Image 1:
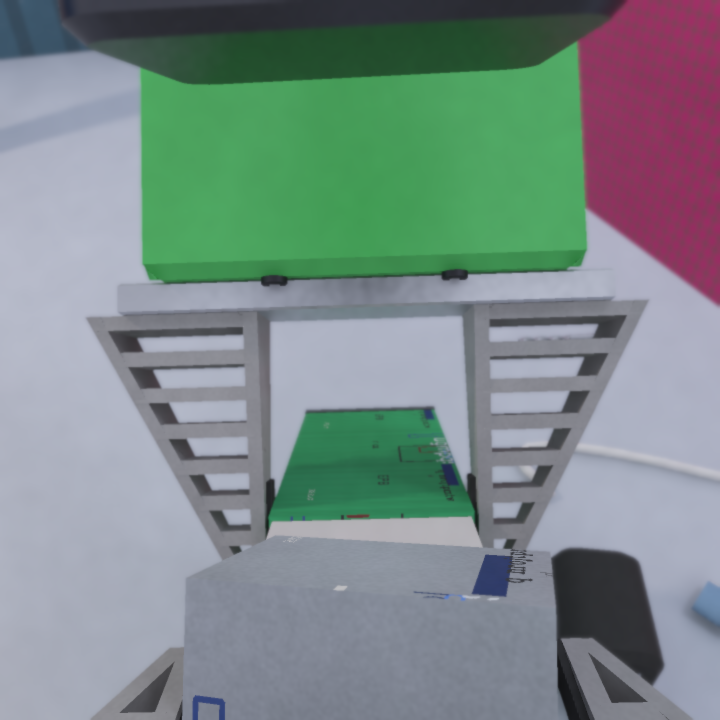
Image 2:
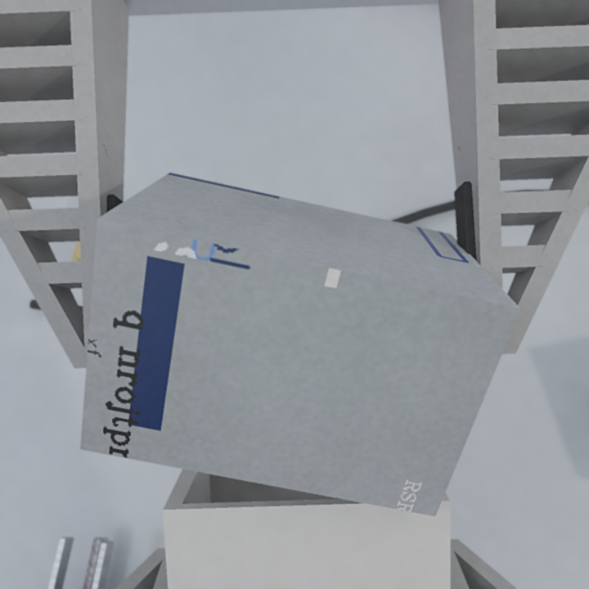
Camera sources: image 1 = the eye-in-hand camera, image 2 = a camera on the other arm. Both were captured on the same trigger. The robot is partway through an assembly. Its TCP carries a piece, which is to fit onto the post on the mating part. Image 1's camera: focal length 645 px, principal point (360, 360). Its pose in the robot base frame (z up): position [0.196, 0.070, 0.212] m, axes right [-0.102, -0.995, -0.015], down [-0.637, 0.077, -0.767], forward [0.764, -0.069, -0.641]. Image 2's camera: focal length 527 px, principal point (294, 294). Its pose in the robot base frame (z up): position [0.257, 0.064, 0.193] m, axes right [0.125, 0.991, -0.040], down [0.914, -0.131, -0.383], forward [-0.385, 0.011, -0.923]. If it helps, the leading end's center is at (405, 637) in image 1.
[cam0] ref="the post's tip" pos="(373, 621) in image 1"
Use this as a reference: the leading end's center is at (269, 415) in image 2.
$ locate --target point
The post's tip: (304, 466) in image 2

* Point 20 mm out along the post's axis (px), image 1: (375, 705)
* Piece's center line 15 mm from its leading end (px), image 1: (383, 676)
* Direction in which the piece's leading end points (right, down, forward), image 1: [0.26, 0.08, 0.96]
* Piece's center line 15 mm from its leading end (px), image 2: (290, 323)
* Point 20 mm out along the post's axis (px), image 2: (300, 337)
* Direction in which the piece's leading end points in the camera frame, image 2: [-0.21, 0.91, 0.37]
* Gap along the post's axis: 9.4 mm
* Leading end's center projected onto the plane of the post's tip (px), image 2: (271, 476)
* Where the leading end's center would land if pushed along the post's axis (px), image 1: (402, 603)

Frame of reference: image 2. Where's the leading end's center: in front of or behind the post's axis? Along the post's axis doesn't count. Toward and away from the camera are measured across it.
In front

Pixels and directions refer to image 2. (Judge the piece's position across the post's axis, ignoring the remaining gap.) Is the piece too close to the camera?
Yes.

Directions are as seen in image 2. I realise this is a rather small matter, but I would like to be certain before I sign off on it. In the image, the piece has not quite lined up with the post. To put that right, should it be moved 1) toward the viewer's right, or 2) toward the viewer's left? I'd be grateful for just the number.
1

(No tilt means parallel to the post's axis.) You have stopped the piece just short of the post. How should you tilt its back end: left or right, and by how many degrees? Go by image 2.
Left, 14°

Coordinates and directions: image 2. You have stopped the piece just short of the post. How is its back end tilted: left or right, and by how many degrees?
Right, 14°

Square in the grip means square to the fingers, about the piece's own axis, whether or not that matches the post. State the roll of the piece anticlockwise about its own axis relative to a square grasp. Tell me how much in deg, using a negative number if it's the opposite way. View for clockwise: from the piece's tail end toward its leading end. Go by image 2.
-2

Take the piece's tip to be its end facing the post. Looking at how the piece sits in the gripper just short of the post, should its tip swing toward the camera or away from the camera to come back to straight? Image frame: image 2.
Its tip should swing 16° toward the camera.

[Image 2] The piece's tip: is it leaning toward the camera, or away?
away

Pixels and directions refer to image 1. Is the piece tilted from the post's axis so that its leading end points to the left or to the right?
Right

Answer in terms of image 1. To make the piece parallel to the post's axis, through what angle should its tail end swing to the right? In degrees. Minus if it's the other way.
14

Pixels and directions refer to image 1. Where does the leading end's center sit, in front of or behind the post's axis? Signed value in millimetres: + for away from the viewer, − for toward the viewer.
-3.0
